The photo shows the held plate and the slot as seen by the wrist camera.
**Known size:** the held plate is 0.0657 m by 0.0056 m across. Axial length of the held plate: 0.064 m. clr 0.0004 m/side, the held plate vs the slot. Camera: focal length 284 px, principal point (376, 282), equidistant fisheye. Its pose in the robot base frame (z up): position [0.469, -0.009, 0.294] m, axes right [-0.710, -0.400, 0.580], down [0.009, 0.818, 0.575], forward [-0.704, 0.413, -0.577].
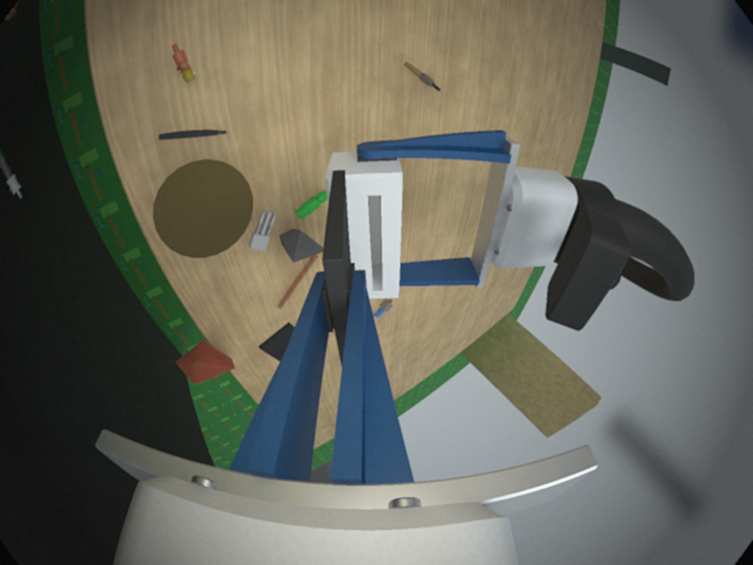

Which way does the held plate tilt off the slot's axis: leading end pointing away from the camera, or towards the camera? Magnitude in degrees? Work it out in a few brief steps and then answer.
If it were straight, the held plate would be seen about 34° from end-on
It's seen about 34° from end-on
Its rear end leans 34 - 34 = 0°
=> 0°

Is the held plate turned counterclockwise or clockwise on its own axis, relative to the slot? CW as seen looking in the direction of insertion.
clockwise

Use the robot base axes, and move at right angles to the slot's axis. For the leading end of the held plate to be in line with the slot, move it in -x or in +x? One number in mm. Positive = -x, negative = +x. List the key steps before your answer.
Move right ≈ 18.0 mm, along [-0.75, -0.34, 0.56]
Move away from the camera ≈ 13.0 mm, along [-0.44, 0.90, -0.04]
x: 18.0 × -0.75 + 13.0 × -0.44 = -19.2 mm
=> 19.2

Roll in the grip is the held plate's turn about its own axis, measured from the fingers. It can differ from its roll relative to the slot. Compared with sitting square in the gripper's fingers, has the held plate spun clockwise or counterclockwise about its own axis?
clockwise

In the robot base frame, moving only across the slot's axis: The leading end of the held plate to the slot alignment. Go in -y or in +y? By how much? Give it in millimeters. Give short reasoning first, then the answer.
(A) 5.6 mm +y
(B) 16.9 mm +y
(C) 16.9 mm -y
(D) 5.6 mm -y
Move right ≈ 18.0 mm, along [-0.75, -0.34, 0.56]
Move away from the camera ≈ 13.0 mm, along [-0.44, 0.90, -0.04]
y: 18.0 × -0.34 + 13.0 × 0.9 = 5.6 mm
=> A

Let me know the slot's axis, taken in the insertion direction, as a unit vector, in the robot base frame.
[-0.49, -0.28, -0.83]

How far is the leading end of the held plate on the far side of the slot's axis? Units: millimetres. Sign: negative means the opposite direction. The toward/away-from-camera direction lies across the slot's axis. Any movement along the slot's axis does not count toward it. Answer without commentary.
-13.0

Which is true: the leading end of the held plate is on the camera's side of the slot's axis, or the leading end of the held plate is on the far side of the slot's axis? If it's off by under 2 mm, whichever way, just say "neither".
camera's side

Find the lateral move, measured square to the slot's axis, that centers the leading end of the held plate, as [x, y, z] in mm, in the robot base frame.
[-19.3, 5.5, 9.6]
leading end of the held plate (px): (343, 228)
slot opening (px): (376, 249)
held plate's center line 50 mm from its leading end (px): (342, 301)
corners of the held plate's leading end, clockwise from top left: (332, 170), (345, 169), (352, 274), (342, 275)
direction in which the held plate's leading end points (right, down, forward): [-0.08, -0.70, 0.71]
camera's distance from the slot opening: 15.6 cm
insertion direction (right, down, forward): [-0.02, -0.71, 0.71]
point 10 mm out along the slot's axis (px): (376, 261)
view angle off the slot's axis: 38°
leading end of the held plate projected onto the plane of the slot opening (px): (343, 228)
